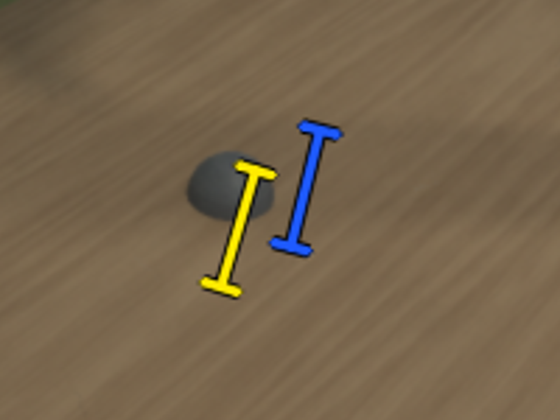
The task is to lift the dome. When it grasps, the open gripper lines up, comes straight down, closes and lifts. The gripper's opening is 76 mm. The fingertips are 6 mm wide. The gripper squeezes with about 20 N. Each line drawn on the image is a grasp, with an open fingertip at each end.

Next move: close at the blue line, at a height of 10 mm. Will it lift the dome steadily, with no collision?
No
